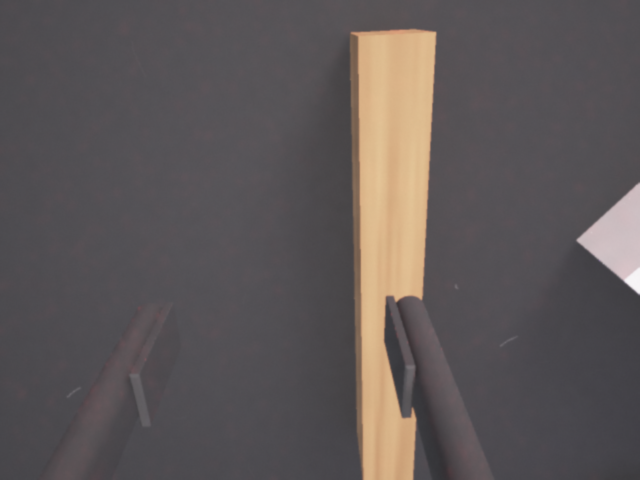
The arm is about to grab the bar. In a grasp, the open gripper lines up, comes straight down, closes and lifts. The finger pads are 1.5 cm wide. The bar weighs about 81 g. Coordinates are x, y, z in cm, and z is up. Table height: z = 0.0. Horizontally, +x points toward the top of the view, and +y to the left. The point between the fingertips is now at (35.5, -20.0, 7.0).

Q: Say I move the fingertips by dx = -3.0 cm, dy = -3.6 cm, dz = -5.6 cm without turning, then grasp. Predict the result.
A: It's held firmly, and lifts cleanly.

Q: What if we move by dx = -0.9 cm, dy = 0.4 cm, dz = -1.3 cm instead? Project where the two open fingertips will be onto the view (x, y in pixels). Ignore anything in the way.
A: (179, 323) and (365, 318)

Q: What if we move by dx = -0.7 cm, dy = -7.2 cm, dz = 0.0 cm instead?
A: (430, 342) and (628, 336)

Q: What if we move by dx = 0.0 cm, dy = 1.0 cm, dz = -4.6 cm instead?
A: (180, 251) and (338, 246)

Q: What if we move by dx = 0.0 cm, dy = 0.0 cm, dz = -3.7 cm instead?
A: (203, 263) and (369, 258)
